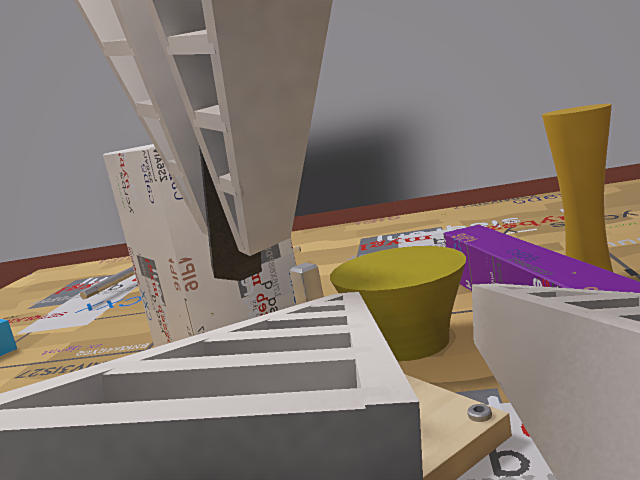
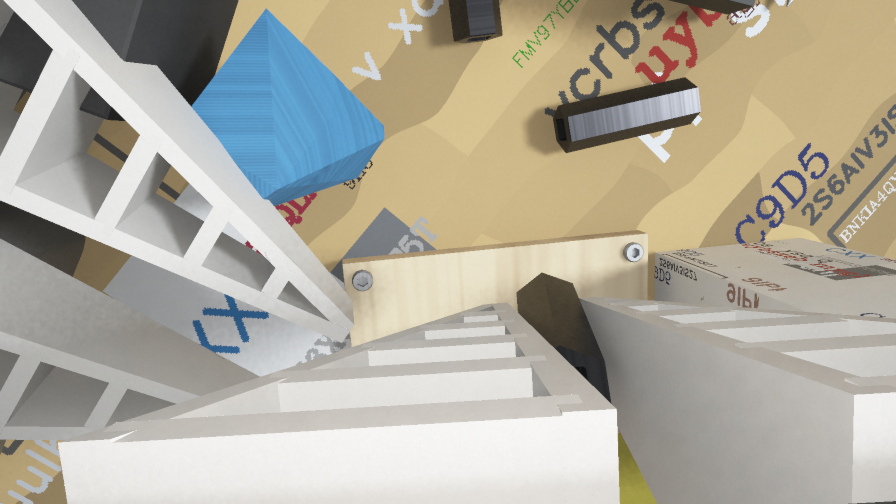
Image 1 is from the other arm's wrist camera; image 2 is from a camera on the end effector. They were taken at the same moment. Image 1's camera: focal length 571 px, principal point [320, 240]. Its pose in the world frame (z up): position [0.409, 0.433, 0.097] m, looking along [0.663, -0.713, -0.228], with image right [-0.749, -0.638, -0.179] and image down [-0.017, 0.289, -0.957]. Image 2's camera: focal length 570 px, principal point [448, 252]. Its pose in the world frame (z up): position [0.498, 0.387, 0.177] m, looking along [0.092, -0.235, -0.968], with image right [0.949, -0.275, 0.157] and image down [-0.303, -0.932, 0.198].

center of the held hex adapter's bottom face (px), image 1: [236, 269]
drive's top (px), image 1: [303, 265]
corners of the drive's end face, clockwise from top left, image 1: [290, 267], [305, 262], [315, 264], [301, 269]
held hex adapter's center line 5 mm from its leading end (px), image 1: [235, 252]
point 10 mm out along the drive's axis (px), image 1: [296, 232]
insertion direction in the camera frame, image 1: [0.18, 0.96, 0.23]
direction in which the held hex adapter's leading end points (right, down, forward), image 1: [0.01, 0.91, 0.41]
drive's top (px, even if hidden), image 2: [540, 378]
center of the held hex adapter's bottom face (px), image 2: [546, 302]
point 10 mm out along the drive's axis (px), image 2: [554, 397]
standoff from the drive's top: 5.6 mm
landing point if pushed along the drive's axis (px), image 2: [539, 295]
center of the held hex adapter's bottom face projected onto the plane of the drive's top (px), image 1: [240, 289]

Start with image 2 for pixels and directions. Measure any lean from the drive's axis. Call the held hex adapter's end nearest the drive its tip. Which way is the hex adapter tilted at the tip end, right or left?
Right

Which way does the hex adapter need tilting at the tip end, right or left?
Left

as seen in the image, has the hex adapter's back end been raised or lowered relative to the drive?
it's been lowered.

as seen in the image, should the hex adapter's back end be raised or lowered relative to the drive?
it should be raised.

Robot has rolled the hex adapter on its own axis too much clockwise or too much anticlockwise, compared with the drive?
anticlockwise

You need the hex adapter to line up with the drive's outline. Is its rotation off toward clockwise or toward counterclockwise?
It's off toward counterclockwise.

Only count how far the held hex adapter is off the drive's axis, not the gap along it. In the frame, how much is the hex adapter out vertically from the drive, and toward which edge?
21.0 mm, toward the top edge

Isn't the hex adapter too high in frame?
Yes
